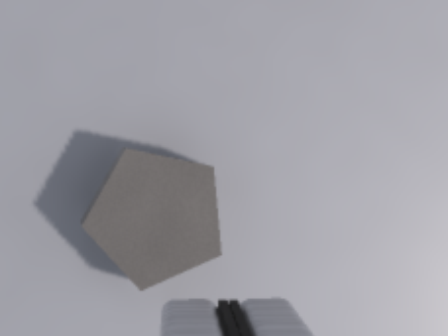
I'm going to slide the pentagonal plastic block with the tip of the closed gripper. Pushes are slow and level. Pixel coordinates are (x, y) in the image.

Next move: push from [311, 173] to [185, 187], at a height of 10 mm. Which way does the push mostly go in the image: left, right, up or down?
left

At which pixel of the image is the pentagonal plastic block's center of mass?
[153, 215]

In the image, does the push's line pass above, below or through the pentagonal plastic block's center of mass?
Above it

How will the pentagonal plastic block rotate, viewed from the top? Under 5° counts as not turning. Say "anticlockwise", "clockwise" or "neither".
anticlockwise
